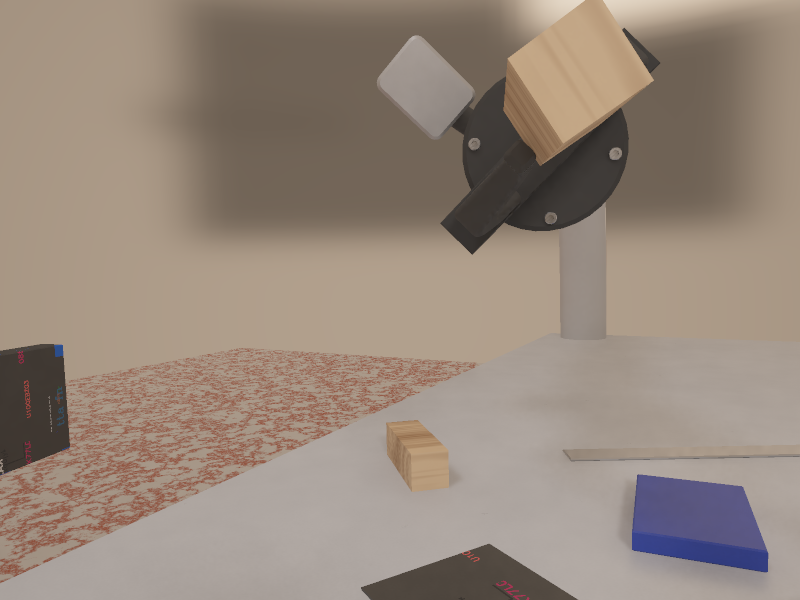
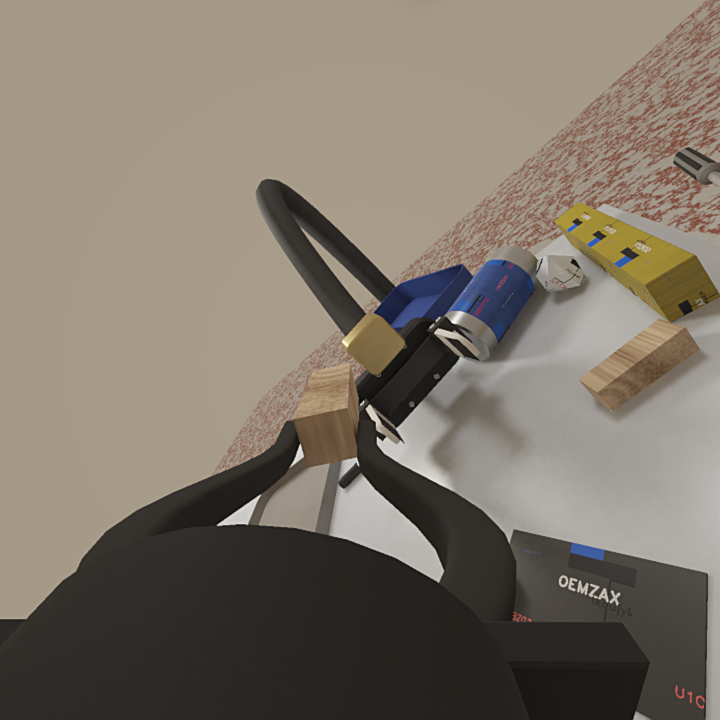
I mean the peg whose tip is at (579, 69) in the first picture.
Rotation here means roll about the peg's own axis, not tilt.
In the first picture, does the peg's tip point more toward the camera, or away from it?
Toward
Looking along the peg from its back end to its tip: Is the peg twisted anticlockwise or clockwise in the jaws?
Anticlockwise
